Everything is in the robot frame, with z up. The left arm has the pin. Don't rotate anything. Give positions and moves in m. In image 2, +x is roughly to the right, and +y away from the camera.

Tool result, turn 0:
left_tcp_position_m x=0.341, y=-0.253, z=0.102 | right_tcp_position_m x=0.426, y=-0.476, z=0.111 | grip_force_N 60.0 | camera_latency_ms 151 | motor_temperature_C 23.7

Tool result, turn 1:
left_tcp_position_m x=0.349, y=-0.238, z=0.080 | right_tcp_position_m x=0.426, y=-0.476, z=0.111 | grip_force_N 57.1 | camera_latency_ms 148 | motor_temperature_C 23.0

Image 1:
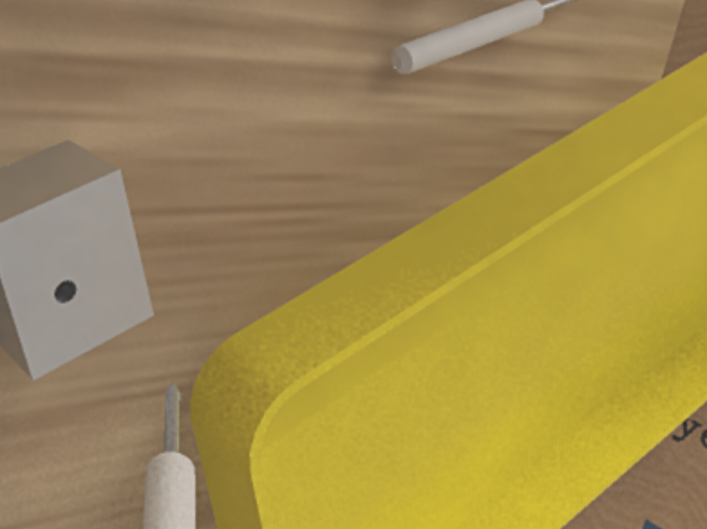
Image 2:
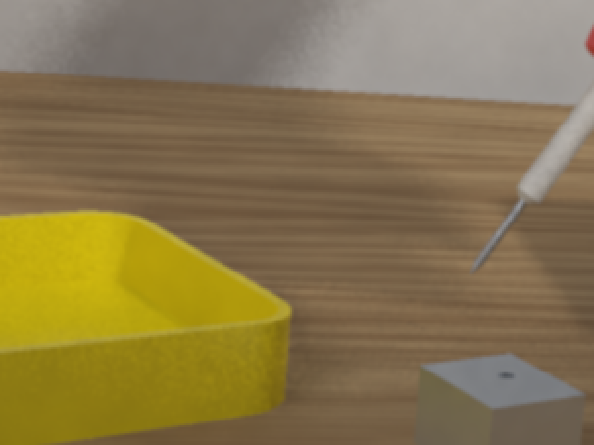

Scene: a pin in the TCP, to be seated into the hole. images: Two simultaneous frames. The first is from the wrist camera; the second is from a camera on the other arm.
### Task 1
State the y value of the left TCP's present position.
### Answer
-0.238 m

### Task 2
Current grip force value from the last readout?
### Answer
57.1 N
